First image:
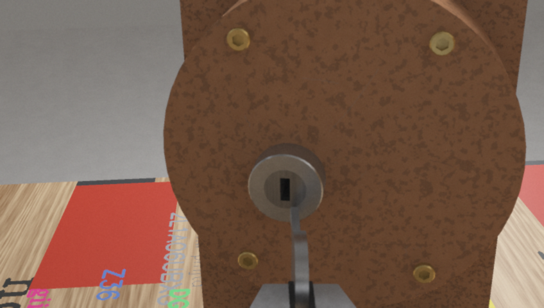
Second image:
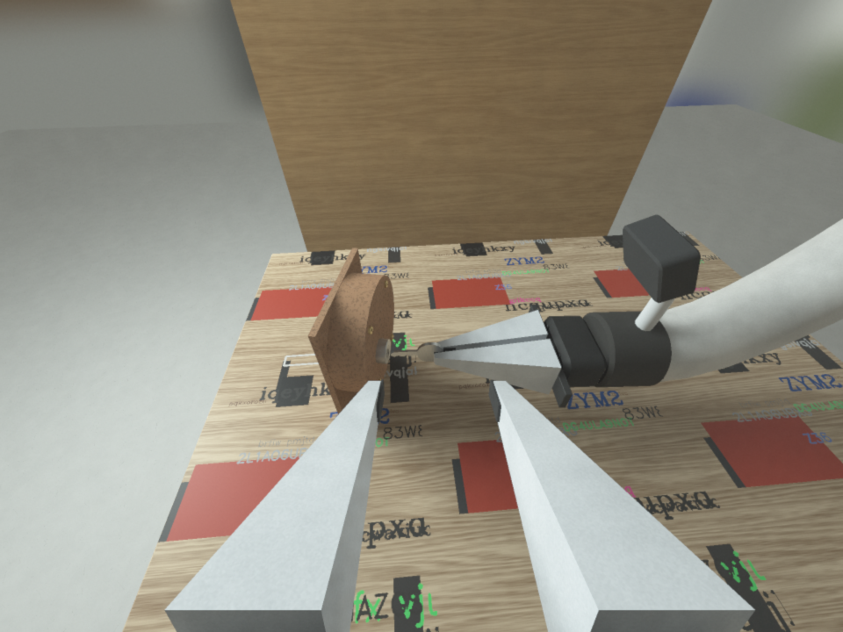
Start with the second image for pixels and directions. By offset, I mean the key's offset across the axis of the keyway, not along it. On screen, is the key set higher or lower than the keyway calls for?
lower
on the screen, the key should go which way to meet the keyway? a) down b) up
b
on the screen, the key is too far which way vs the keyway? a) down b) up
a
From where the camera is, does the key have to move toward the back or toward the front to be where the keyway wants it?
front
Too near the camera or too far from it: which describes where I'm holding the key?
Too far from it.
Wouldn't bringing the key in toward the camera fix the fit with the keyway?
Yes
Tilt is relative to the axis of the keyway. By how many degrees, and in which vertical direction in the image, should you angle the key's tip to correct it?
9° up
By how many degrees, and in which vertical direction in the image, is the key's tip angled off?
9° down
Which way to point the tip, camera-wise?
Away from the camera.
